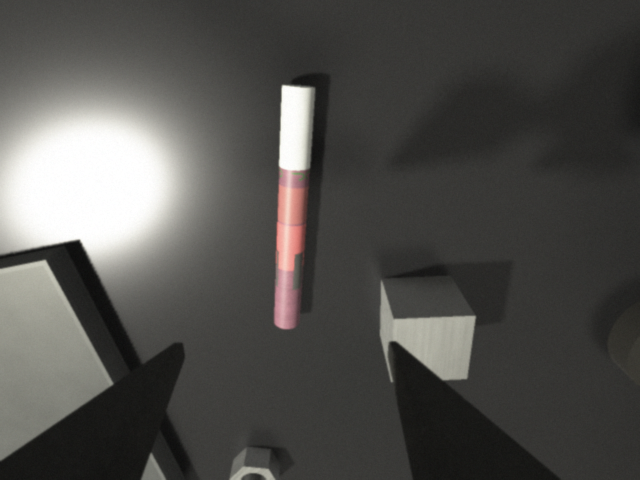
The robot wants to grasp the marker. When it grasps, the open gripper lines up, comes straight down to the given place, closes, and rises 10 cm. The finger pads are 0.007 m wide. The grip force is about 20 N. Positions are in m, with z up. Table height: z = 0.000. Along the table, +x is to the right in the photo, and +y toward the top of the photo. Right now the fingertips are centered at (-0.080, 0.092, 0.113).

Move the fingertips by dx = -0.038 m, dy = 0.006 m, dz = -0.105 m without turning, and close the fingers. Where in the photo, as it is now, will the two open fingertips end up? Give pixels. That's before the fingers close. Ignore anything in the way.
(170, 219) and (291, 219)

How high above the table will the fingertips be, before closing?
0.008 m

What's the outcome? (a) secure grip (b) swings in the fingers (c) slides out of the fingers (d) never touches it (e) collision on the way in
e

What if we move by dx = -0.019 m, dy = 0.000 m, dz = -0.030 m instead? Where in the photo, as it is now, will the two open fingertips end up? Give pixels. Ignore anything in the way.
(158, 301) and (328, 300)

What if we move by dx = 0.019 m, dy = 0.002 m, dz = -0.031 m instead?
(252, 295) and (421, 294)
